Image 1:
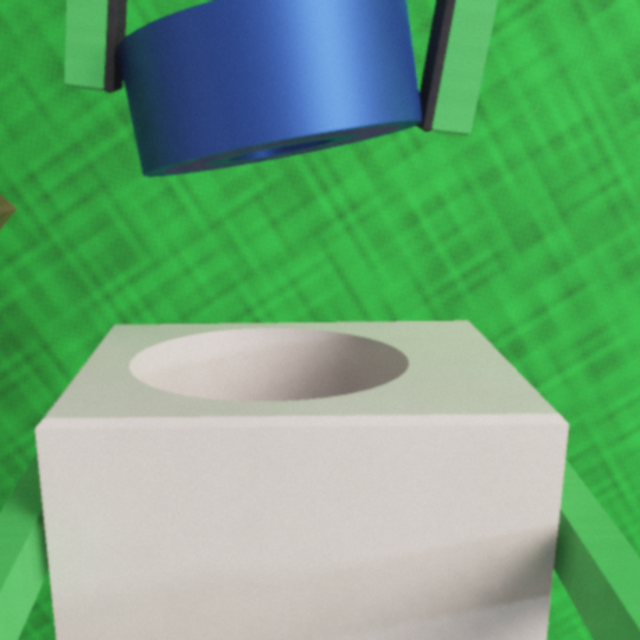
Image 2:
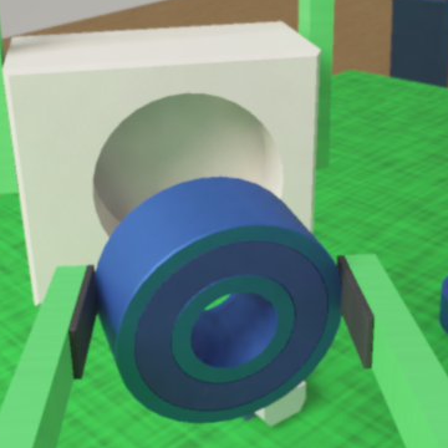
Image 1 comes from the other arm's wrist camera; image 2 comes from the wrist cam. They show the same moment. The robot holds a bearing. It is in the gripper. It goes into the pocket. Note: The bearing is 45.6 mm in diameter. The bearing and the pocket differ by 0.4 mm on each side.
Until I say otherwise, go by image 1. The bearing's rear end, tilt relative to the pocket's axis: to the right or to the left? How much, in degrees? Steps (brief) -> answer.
Leading end at (281, 150)
10 mm back along its center line: (270, 86)
If it were straight, that would be at (280, 84)
The difference has a component of 10.3 px to the left
At about 6.28 px/mm, that's 10.3 / 6.28 = 1.6 mm
Its rear end leans asin(1.6 / 10) = 9° that way, so its leading end points to the right
Answer: left, 9°
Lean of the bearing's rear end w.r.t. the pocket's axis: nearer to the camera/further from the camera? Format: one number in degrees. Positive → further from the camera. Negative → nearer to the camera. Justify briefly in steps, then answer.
If it were straight, the bearing would be seen about 88° from end-on
It's seen about 94° from end-on
Its rear end leans 94 - 88 = 6° further from the camera, so its leading end points nearer to the camera
Answer: 6
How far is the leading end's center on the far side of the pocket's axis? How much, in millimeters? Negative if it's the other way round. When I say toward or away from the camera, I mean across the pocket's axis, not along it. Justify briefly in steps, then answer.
Image 1: leading end at (281, 150), pocket at (268, 359)
Image 2: leading end at (201, 276), pocket at (189, 187)
Let g be the gap along the axis, d the offset away from image 1's camera, and s the offset to the right in image 1
s ≈ 2.3 mm
In image 1 it looks 33.9 mm out along the axis: 0.97 g + 0.26 d = 33.9
In image 2 it looks 18.1 mm out along the axis: 0.39 g + 0.88 d - 0.28 s = 18.1
Solving: g = 33.2 mm, d = 6.6 mm
Answer: 6.6
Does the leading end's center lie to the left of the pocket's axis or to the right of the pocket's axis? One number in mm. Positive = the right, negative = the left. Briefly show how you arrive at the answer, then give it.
Leading end at (281, 150), pocket at (268, 359)
Gap along the axis ≈ 33.3 mm
Pushed straight in, it lands at (282, 349)
Its miss has a component of 13.3 px to the right
Scale that way ≈ 5.85 px/mm
Offset = 13.3 / 5.85 = 2.3 mm
Answer: 2.3
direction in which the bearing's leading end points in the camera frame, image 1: [0.18, 0.96, 0.22]
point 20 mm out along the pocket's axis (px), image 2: (202, 220)
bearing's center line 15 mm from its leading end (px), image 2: (226, 317)
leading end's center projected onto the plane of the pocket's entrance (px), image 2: (180, 213)
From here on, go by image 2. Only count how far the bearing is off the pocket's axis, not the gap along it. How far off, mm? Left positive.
4.0 mm
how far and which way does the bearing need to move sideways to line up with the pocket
4.0 mm right
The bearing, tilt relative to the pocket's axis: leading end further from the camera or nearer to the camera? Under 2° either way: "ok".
nearer
